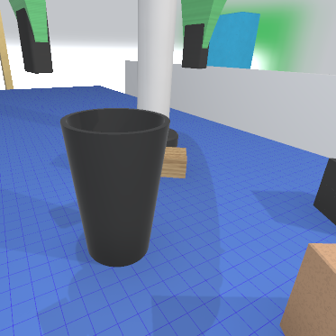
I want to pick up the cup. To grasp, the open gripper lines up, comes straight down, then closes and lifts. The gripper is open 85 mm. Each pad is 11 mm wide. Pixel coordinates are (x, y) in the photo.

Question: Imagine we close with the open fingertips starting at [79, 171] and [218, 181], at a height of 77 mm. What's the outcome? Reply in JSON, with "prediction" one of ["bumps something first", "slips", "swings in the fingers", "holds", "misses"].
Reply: {"prediction": "bumps something first"}
